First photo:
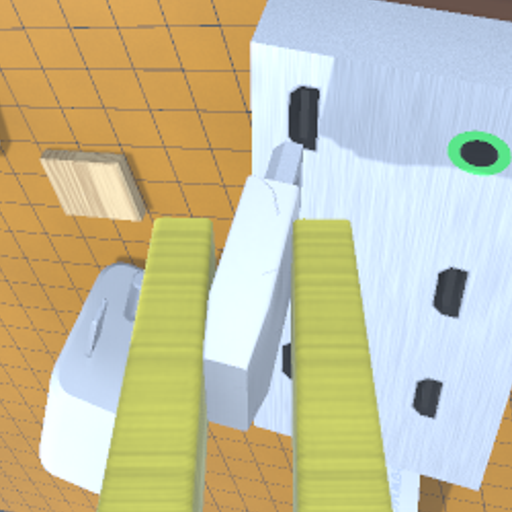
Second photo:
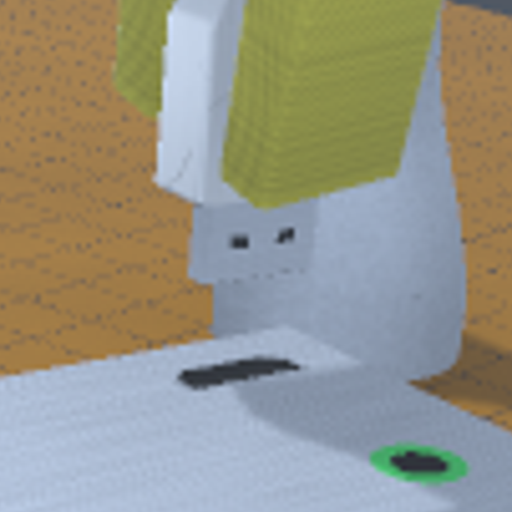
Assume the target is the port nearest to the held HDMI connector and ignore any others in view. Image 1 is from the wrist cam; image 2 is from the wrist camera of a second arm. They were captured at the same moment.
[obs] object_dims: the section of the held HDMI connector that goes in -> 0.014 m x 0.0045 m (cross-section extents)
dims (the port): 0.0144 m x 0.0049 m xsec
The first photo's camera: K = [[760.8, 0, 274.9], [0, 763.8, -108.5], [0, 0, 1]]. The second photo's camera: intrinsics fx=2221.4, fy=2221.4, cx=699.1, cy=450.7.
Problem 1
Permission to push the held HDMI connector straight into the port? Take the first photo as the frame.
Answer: Yes. It's lined up and straight, so push it straight in.
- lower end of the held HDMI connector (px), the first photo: (287, 172)
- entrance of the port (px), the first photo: (303, 118)
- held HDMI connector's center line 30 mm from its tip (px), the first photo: (231, 374)
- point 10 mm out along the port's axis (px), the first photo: (289, 166)
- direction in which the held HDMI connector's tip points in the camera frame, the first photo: [0.24, -0.50, 0.84]
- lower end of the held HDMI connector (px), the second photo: (244, 271)
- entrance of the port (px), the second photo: (235, 371)
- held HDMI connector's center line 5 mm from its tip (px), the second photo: (249, 225)
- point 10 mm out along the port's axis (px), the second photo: (243, 281)
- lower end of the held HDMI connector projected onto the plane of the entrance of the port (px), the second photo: (236, 371)
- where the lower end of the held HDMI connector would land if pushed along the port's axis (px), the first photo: (303, 118)
